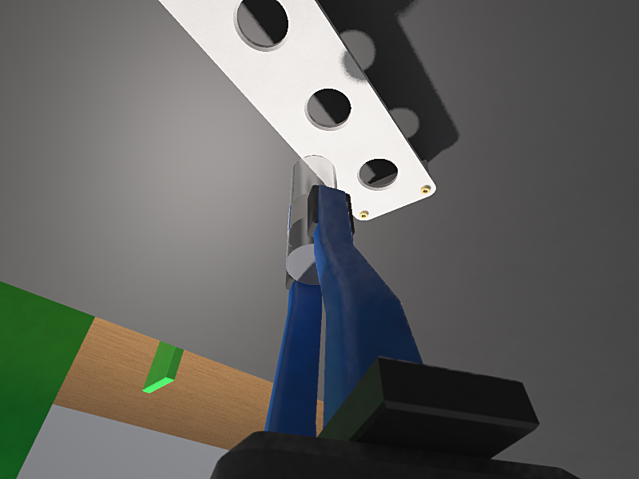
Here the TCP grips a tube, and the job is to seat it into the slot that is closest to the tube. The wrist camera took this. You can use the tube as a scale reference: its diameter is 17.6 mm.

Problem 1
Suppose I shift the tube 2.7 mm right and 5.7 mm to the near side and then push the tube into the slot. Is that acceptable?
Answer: Not yet. Swing the tube's back end 5 degrees left and 10 degrees to the far side, pivoting on its leading end. Then make that move, and push it straight in.
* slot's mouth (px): (328, 110)
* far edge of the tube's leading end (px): (312, 189)
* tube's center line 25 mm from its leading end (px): (314, 211)
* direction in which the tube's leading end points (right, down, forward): [-0.02, -0.66, 0.75]
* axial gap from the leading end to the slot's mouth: 35.9 mm
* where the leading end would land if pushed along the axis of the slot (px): (321, 120)
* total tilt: 11 degrees
